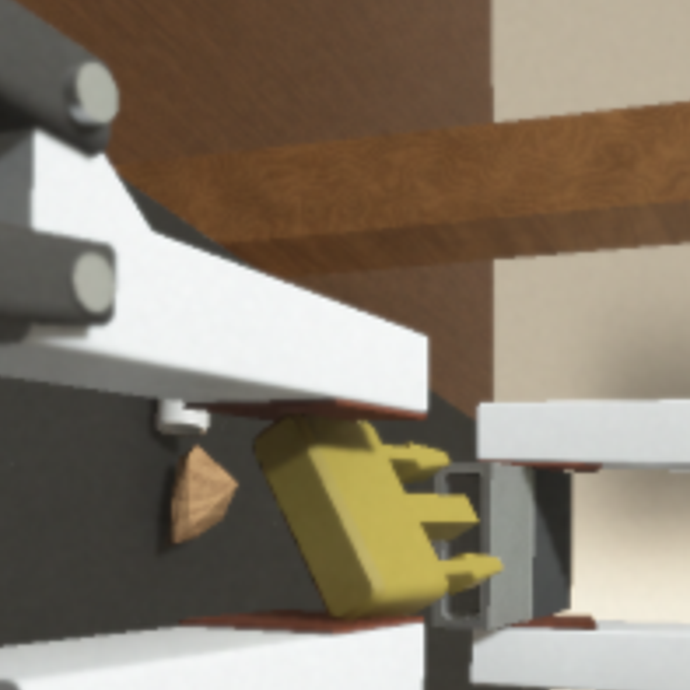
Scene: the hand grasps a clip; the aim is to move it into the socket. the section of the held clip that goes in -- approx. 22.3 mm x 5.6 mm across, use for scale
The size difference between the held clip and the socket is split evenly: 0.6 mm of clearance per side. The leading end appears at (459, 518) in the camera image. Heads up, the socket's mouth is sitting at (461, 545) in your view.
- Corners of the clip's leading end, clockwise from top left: (415, 469), (444, 450), (504, 569), (474, 587)
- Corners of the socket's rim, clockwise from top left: (443, 471), (482, 472), (480, 619), (441, 618)
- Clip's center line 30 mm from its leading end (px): (353, 517)
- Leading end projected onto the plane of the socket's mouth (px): (489, 518)

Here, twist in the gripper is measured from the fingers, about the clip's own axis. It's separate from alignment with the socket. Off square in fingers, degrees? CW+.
-30°

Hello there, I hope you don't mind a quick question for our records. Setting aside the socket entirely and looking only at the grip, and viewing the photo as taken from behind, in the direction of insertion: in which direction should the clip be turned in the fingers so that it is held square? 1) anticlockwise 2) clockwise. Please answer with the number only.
2

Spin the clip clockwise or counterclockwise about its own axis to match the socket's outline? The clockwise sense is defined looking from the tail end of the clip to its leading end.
Clockwise

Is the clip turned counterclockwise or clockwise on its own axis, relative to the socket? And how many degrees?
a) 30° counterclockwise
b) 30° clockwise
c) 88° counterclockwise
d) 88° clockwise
a

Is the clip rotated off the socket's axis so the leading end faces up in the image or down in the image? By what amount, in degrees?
0°

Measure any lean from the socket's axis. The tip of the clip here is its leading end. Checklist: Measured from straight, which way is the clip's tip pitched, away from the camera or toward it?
The tip is pitched 5° toward the camera.

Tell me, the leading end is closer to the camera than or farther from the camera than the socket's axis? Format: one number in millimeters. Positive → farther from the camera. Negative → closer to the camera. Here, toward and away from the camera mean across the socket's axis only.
-4.8

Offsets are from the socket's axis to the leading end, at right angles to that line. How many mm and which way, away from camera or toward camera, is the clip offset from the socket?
4.8 mm toward the camera.
